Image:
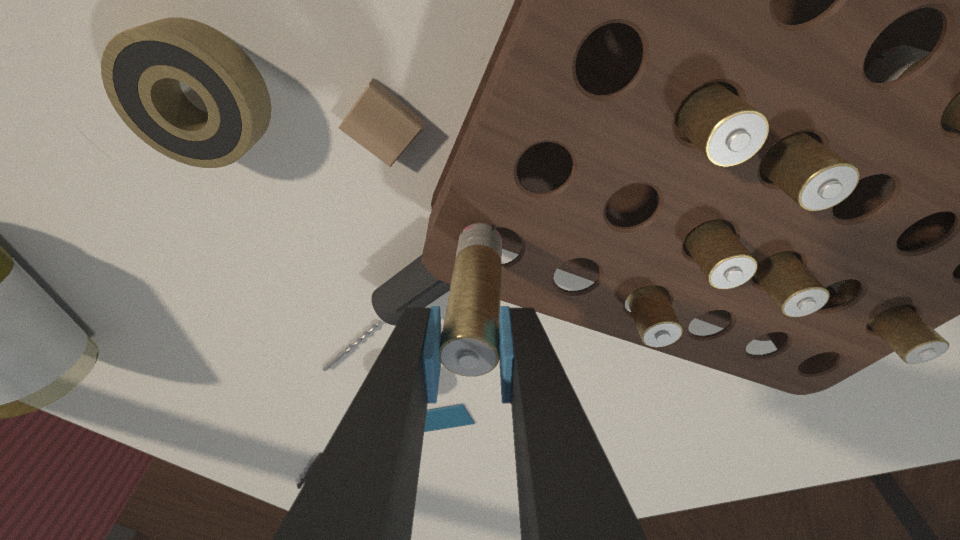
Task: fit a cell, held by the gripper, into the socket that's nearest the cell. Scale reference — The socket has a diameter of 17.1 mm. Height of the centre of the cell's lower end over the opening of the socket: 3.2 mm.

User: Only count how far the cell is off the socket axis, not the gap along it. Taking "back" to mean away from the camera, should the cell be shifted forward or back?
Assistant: back
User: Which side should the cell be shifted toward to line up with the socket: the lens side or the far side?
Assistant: the far side
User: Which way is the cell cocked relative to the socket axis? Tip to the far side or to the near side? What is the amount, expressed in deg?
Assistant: 4° to the far side
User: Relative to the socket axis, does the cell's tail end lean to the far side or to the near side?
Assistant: near side
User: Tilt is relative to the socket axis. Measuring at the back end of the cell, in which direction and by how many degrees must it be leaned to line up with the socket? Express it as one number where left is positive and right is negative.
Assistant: -3°
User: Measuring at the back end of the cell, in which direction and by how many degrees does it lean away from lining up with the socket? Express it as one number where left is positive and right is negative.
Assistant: +3°
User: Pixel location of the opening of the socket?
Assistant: (497, 249)
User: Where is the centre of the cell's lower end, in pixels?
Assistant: (480, 241)
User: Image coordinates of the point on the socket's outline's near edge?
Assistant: (497, 228)
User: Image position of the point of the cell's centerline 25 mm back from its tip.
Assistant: (475, 289)
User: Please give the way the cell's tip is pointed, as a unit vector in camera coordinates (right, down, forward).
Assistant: [0.06, -0.60, 0.80]
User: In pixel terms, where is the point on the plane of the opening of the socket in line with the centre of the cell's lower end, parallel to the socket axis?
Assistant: (480, 235)
